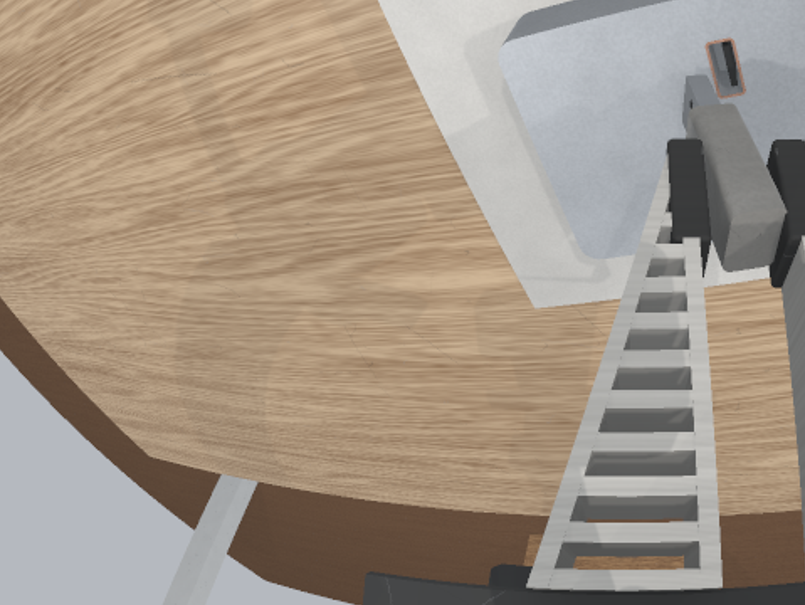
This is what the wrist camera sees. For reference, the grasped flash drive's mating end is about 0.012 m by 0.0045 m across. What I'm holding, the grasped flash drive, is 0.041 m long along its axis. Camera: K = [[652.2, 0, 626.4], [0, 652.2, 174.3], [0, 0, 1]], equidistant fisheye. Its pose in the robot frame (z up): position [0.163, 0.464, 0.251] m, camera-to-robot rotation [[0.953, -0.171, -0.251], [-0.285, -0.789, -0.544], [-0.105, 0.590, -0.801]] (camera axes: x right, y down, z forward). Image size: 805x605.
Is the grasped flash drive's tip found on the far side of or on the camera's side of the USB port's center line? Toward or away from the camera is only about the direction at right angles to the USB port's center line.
far side
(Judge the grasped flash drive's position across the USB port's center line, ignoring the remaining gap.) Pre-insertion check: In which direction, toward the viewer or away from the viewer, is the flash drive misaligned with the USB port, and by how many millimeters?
Away from the viewer, 5.7 mm
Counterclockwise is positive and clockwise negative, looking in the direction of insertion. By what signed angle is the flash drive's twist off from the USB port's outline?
-17.5°
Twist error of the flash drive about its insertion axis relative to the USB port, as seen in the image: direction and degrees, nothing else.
clockwise 17.5°
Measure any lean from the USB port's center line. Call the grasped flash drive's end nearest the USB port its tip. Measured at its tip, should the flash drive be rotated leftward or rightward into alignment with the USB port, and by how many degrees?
Rightward, 15.6°
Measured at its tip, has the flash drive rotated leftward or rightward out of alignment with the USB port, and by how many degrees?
Leftward, 15.6°
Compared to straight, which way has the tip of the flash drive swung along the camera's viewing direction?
Toward the camera
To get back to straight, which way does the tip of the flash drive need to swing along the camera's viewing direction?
Away from the camera
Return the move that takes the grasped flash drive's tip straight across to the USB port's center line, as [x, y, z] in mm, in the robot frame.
[7.8, 4.1, 0.0]
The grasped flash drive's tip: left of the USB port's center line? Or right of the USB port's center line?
left
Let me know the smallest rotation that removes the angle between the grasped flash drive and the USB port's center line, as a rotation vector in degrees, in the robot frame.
[-11, -14, 0]
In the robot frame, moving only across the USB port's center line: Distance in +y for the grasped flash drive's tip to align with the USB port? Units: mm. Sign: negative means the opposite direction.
4.1
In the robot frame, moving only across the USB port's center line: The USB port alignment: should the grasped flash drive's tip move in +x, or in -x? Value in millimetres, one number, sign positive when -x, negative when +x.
-7.8
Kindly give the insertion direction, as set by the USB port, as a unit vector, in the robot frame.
[0.00, 0.00, -1.00]
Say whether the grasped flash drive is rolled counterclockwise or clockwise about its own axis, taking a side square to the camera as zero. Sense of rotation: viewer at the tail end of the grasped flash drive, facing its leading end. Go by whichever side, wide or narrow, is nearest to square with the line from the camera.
clockwise
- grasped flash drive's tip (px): [693, 98]
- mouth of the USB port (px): [725, 68]
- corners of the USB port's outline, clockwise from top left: [707, 44], [731, 40], [743, 92], [720, 96]
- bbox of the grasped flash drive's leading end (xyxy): [681, 73, 706, 121]
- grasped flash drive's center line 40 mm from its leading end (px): [753, 239]
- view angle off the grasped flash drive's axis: 39.4°
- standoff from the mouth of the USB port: 2.2 mm
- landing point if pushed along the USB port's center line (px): [694, 92]
